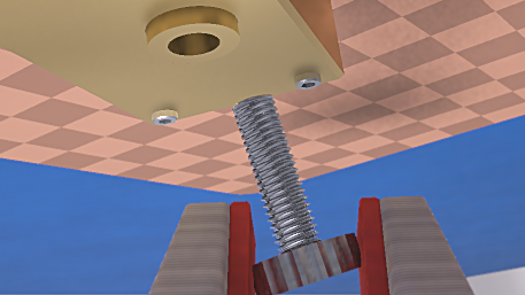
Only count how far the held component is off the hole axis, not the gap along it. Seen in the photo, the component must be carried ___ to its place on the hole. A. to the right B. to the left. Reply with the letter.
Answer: B
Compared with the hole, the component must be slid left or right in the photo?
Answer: Left
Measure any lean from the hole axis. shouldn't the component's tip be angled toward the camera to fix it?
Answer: no
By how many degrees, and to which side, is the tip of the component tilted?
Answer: 10° to the left
